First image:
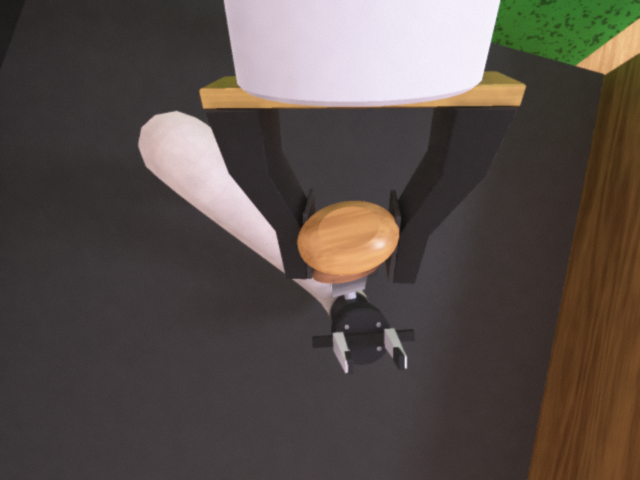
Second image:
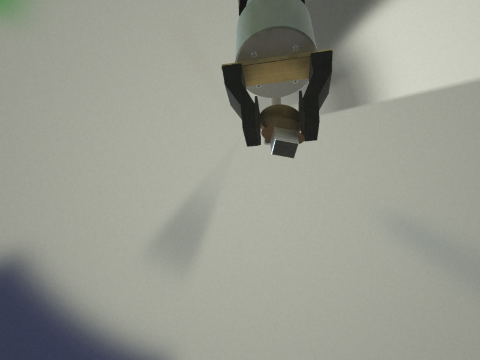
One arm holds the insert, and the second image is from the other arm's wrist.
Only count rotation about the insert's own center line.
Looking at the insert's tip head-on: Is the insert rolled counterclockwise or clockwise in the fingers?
Clockwise
